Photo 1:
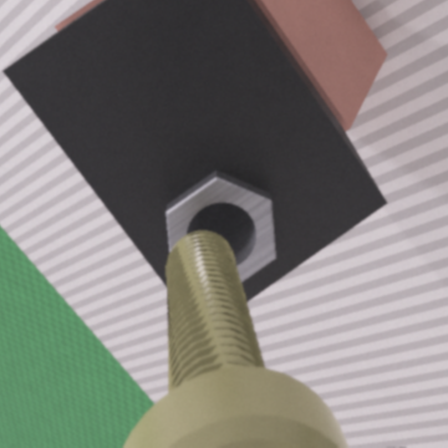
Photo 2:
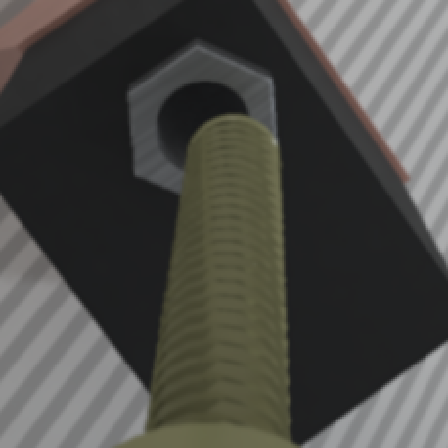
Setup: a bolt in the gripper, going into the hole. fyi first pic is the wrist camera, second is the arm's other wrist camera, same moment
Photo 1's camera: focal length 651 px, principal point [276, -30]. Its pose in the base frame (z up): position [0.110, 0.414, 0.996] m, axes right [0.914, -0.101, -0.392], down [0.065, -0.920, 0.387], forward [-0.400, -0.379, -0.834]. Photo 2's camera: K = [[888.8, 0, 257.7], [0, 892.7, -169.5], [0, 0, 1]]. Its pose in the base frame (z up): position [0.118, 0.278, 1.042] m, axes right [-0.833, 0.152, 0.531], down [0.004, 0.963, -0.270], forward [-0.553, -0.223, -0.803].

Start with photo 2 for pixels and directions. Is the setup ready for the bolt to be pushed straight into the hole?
Not yet. Tilt the bolt's rear end 5.4° right and 6.4° toward the camera, pivoting on its tip. Move the bolt 4.9 mm left. Then guide it straight in.

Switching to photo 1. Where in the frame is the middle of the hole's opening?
[221, 236]

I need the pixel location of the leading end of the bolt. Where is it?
[200, 263]

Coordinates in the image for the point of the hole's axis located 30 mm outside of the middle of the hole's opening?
[222, 307]

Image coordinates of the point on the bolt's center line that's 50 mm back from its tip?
[219, 395]

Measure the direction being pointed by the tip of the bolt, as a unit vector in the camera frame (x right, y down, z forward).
[-0.17, 0.04, 0.98]

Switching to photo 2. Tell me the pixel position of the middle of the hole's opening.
[203, 127]

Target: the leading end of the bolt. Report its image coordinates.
[233, 155]

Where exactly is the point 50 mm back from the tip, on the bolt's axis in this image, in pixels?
[219, 393]

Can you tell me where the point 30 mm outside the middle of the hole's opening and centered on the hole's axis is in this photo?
[207, 207]

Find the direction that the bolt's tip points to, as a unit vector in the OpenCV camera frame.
[0.01, -0.18, 0.98]

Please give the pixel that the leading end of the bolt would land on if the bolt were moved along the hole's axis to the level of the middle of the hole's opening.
[230, 126]

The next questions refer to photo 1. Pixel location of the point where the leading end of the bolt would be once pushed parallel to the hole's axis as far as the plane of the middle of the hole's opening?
[201, 237]

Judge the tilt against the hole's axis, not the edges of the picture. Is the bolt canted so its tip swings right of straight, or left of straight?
Left
